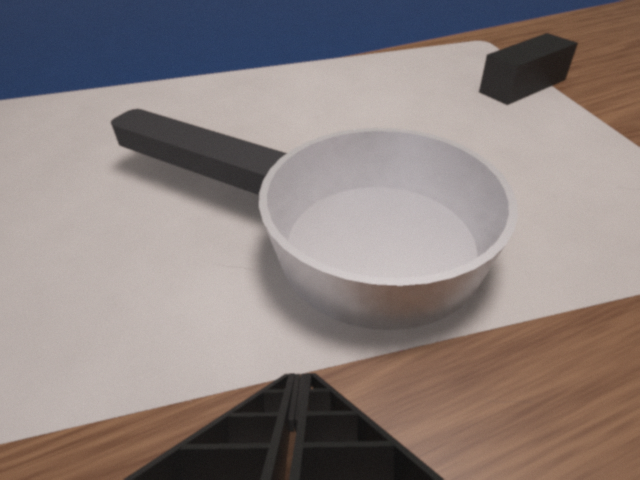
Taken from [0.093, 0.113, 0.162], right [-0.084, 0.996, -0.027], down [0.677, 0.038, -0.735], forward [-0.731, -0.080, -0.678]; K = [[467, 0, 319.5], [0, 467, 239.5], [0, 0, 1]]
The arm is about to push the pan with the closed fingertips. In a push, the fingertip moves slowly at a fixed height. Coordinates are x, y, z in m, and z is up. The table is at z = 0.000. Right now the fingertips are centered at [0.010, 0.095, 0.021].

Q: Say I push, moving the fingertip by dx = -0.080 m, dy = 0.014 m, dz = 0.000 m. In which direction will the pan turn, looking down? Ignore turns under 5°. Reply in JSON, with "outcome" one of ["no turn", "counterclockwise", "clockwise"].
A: {"outcome": "no turn"}

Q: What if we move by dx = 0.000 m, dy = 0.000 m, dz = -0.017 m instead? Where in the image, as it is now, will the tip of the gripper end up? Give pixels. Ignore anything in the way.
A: [303, 403]

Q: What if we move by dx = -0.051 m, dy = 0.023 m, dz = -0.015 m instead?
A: [369, 294]

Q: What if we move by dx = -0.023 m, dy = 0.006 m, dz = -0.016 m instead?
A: [325, 349]

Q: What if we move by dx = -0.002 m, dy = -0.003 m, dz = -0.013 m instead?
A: [295, 393]

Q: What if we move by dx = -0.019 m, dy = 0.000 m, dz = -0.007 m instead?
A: [307, 343]

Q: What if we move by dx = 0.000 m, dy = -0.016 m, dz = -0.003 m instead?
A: [254, 381]
